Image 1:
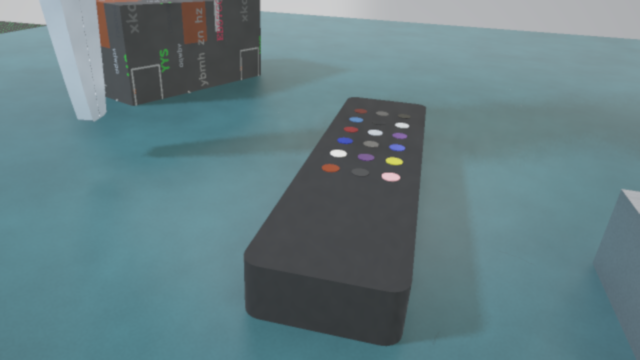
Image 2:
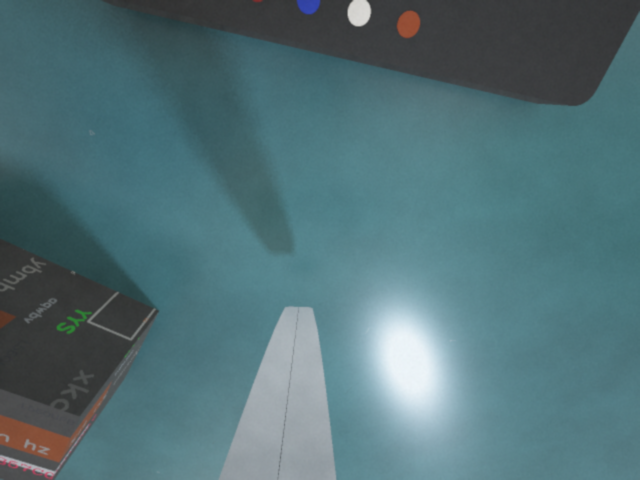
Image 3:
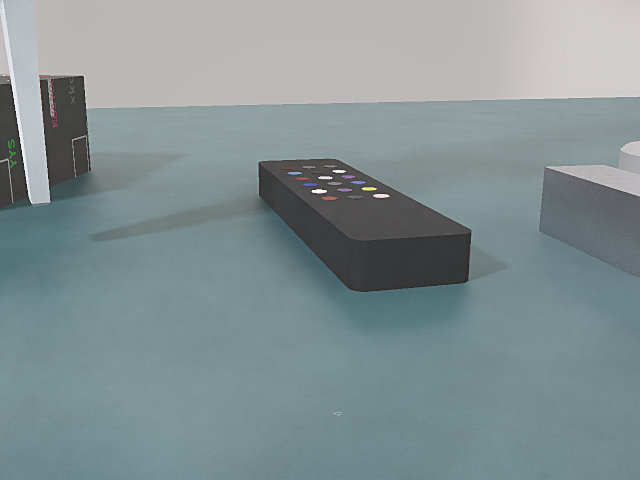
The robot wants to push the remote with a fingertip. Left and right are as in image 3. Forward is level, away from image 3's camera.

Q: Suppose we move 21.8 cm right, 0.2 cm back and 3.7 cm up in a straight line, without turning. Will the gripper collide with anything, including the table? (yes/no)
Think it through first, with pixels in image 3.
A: Path of the gripper's tip: (39, 203) to (582, 115)
Height above the table: 2.0 cm to 5.7 cm
Nothing is in the way.
Answer: no
